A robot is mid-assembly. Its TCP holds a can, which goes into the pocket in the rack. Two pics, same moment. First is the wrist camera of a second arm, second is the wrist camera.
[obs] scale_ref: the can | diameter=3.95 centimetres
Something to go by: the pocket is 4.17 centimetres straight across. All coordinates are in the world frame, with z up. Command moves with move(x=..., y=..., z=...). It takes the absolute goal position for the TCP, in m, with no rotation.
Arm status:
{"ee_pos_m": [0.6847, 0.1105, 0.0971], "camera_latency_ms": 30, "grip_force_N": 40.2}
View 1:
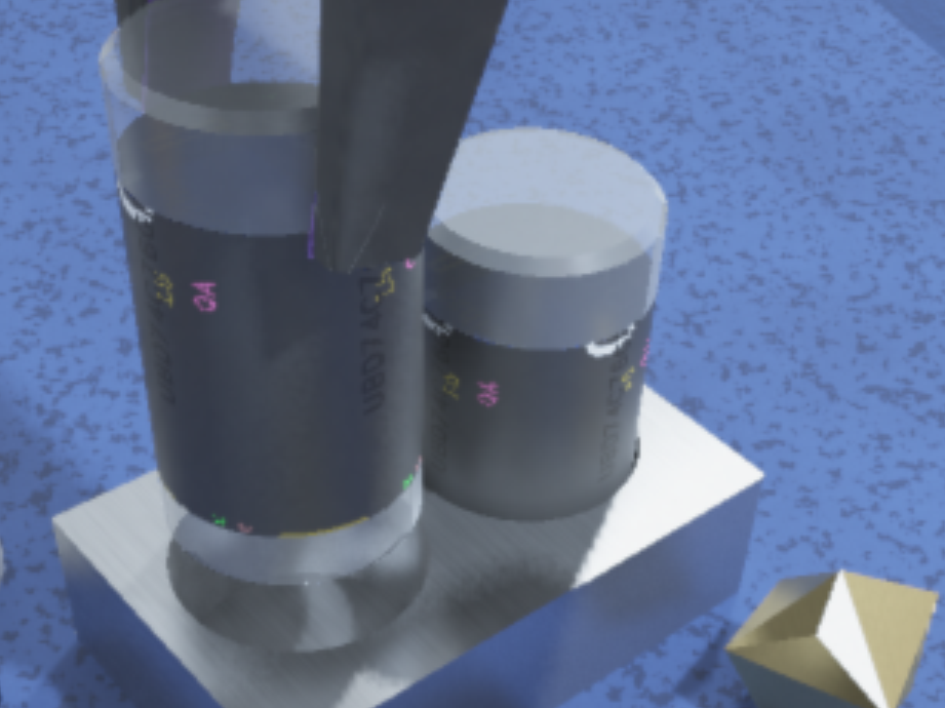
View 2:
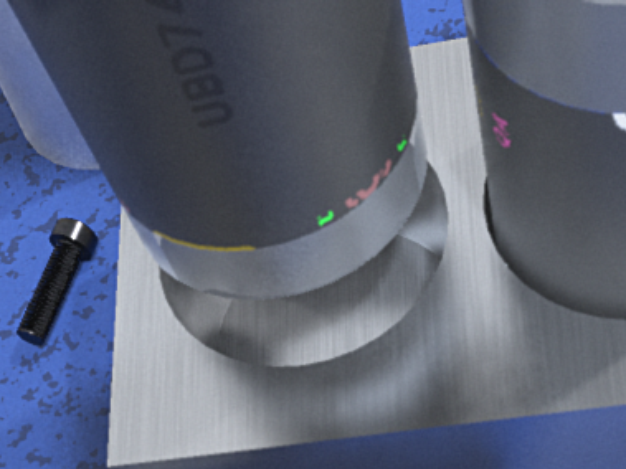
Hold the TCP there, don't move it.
move(x=0.6847, y=0.1105, z=0.0971)
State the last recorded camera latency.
30 ms
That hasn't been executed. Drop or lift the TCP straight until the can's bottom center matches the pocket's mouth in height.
move(x=0.6847, y=0.1105, z=0.0871)
